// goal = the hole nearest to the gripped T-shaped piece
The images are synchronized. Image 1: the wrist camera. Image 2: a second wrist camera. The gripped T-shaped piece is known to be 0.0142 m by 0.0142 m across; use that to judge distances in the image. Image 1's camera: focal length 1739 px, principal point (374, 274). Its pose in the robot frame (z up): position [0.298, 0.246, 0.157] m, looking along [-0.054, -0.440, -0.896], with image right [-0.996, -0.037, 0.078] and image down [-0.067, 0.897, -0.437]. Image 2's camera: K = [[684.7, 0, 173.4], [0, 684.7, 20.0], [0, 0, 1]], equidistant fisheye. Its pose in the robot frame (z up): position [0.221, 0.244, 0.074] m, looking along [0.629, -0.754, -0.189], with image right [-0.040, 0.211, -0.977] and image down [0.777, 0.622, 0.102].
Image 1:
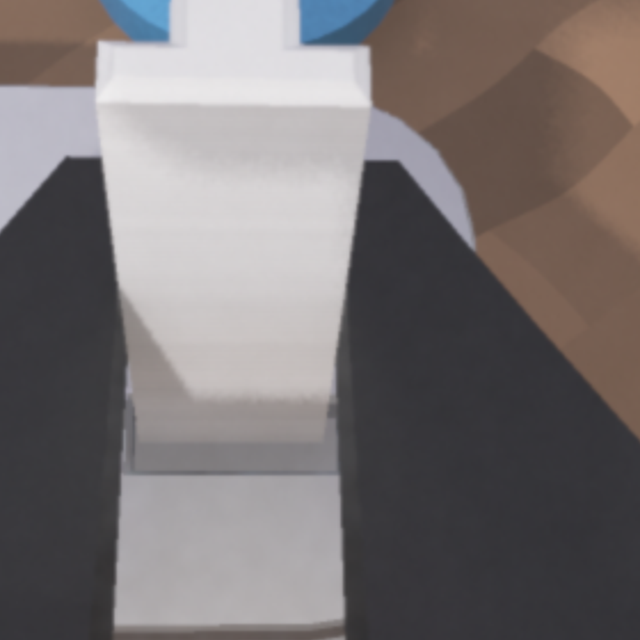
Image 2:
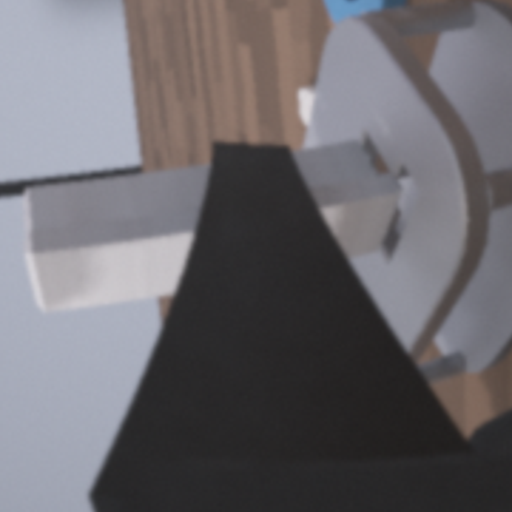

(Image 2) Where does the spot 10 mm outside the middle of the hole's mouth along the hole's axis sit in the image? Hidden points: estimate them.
(319, 200)
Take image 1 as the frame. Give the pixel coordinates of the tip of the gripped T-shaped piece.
(231, 362)
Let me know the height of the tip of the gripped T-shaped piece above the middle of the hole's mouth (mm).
0.2 mm
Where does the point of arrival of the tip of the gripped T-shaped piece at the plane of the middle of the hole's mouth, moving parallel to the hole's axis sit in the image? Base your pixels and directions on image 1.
(231, 363)
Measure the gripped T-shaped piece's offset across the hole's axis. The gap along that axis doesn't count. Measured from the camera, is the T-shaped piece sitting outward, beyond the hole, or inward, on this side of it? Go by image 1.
Outward
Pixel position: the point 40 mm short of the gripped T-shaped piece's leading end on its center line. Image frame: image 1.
(234, 96)
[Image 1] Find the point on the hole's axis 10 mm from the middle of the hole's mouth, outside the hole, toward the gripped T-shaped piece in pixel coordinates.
(237, 320)
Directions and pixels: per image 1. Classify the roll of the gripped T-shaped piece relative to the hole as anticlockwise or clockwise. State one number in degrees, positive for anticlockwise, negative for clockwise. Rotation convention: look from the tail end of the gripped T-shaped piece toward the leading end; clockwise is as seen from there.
0
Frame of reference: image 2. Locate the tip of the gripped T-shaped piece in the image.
(376, 186)
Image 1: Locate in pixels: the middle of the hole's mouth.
(236, 371)
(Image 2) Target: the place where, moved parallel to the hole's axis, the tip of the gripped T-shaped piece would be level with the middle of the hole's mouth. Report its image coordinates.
(376, 186)
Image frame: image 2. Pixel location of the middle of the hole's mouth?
(379, 188)
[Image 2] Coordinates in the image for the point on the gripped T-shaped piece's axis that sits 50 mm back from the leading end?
(40, 241)
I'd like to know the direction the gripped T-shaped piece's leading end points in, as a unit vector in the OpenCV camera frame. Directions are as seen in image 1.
[-0.08, 0.44, 0.90]
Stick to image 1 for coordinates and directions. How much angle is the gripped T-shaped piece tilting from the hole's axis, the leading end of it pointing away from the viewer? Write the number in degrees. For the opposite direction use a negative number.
0
